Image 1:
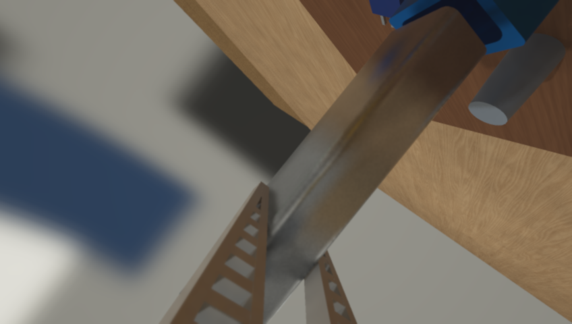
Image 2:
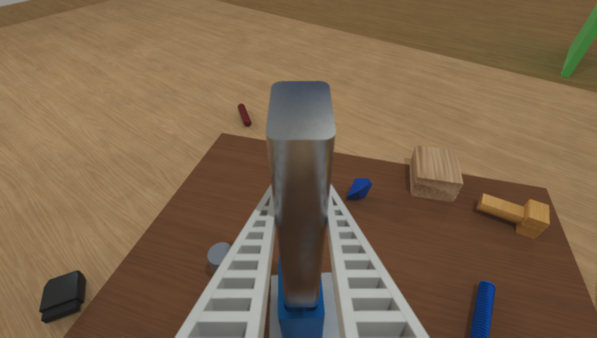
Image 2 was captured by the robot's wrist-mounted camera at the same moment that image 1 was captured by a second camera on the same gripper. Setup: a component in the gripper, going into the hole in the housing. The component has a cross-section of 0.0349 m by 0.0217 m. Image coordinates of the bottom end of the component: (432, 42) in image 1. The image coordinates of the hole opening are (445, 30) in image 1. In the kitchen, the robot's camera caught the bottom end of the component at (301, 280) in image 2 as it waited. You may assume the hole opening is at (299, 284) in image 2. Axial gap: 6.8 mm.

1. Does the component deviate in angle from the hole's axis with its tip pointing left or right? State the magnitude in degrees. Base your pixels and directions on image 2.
left, 1°
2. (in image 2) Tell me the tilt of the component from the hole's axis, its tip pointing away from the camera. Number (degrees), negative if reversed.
+1
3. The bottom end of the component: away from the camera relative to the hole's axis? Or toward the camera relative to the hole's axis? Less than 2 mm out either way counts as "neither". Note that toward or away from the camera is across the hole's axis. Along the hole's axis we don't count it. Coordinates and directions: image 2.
neither
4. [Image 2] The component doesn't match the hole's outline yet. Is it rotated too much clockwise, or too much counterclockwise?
It's rotated too much clockwise.
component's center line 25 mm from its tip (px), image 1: (389, 95)
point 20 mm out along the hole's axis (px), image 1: (411, 73)
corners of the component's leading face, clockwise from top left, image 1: (386, 33), (452, 2), (491, 54), (418, 70)
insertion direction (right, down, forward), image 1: [0.62, -0.78, -0.02]
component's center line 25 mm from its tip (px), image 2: (301, 262)
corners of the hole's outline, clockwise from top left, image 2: (283, 261), (313, 260), (318, 310), (284, 312)
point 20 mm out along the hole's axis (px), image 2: (299, 271)
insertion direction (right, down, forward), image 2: [0.02, 0.71, 0.70]
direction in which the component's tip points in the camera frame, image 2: [0.01, 0.70, 0.71]
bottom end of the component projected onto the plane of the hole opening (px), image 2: (301, 284)
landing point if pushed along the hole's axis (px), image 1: (443, 28)
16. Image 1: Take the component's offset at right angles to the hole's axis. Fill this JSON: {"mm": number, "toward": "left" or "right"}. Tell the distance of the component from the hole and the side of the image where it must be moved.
{"mm": 1.0, "toward": "right"}
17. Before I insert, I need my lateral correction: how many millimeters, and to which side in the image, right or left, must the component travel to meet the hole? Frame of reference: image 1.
1.0 mm, right
